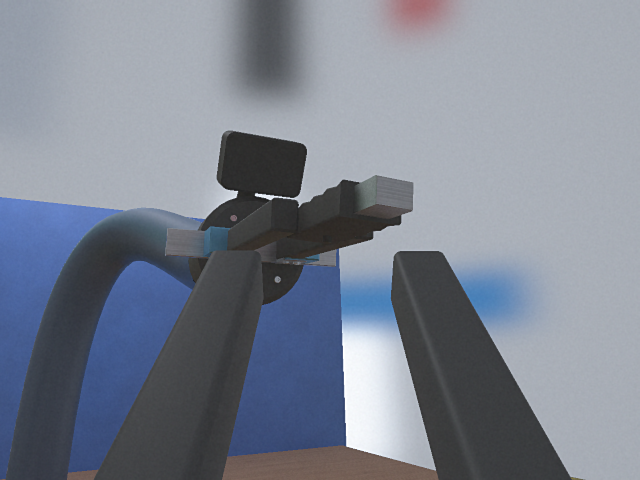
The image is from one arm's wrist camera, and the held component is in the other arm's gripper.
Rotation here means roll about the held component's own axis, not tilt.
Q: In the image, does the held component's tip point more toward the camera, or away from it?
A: Toward
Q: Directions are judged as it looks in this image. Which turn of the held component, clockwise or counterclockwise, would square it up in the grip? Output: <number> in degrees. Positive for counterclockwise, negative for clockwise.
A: 2
